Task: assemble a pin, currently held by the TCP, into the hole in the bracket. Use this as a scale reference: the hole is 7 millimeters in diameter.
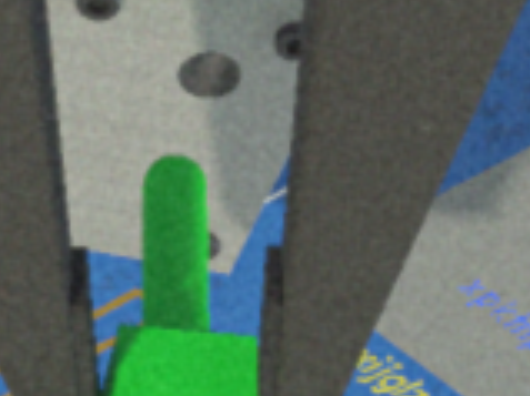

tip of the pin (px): (174, 161)
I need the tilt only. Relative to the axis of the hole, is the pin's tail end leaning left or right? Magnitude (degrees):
0.3° left
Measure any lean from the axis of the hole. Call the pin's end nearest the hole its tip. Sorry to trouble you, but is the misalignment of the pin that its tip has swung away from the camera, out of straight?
No
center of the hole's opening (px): (209, 75)
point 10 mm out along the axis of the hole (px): (211, 145)
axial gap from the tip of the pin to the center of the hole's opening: 12 mm
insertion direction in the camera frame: [0.00, -0.87, 0.49]
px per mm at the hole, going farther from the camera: 6.6
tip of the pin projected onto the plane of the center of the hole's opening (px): (173, 73)
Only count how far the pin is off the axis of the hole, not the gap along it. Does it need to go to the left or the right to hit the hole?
right
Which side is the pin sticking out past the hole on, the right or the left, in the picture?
left
